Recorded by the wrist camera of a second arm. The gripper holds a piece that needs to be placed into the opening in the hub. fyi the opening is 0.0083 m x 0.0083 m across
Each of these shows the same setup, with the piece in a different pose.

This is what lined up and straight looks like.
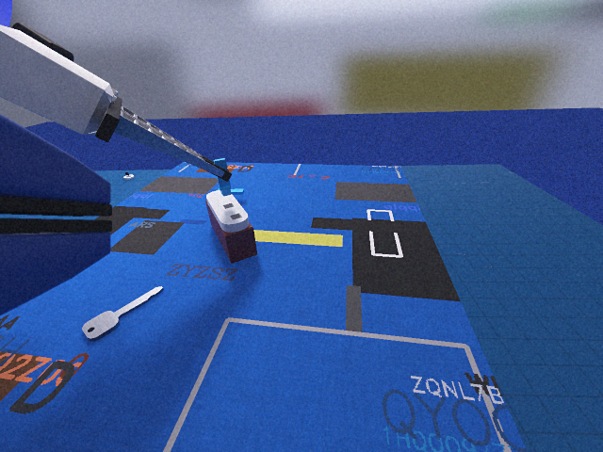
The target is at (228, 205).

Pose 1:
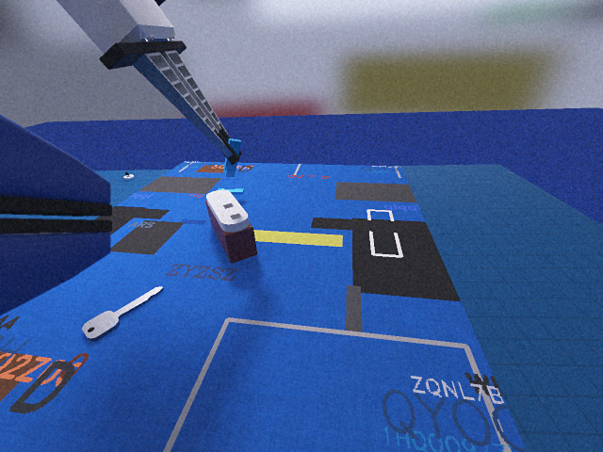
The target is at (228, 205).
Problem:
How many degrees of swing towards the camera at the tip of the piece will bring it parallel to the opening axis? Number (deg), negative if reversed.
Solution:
+8
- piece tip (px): (228, 175)

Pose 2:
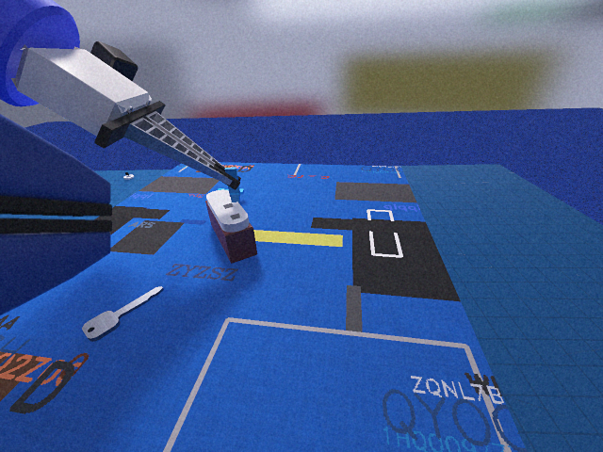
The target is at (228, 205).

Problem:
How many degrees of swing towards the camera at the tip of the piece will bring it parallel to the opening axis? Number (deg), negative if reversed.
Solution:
+3
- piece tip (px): (236, 200)

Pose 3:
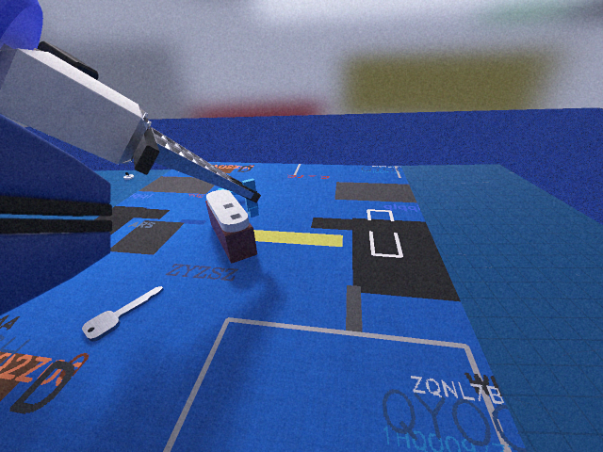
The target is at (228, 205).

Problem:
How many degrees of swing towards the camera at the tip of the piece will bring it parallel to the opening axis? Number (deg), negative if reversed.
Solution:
0
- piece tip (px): (253, 214)
